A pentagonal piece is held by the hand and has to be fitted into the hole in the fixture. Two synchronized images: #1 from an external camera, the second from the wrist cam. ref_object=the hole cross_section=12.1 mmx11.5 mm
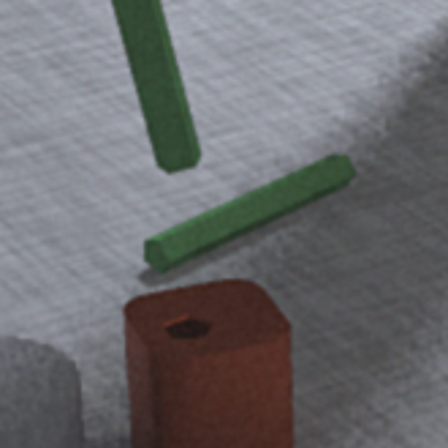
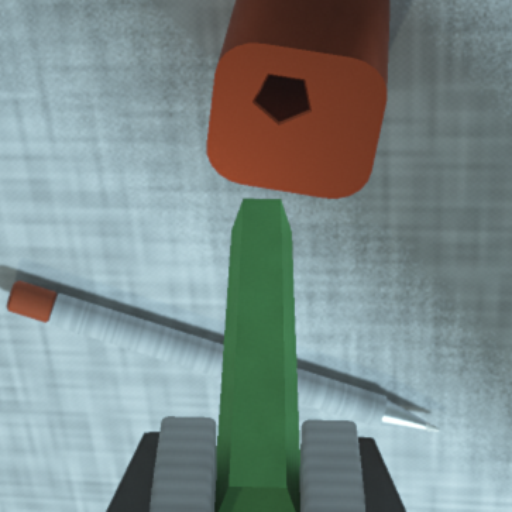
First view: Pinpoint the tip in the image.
(180,163)
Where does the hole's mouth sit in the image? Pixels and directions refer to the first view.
(188,327)
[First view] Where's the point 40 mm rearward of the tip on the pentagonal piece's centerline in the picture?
(138,10)
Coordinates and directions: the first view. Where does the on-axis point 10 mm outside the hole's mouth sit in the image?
(186,291)
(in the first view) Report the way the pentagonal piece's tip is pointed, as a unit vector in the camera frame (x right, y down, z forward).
[0.17, 0.87, 0.46]
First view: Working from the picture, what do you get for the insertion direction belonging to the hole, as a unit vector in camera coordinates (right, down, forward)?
[-0.03, 0.89, 0.46]
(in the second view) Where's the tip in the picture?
(261,222)
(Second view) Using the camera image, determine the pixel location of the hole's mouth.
(283,98)
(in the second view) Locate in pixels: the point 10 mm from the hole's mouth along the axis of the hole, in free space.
(278,122)
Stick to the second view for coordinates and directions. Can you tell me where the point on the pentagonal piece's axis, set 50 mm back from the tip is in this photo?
(259,376)
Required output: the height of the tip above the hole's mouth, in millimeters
45 mm
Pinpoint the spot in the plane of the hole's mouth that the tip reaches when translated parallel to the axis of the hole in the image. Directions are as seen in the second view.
(283,99)
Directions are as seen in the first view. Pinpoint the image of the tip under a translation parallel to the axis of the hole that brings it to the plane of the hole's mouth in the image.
(188,327)
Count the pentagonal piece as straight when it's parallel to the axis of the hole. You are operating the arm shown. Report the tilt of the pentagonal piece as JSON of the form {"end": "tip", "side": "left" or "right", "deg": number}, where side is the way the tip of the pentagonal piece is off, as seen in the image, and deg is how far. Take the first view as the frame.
{"end": "tip", "side": "right", "deg": 11}
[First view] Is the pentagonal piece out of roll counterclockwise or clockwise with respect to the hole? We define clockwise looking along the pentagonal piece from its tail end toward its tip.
counterclockwise
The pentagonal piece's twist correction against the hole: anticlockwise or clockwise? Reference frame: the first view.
The twist correction is clockwise.
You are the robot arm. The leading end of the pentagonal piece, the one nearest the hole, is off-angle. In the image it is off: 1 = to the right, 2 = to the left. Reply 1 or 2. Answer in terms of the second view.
2
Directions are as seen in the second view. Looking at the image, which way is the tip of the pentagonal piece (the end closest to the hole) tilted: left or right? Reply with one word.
left
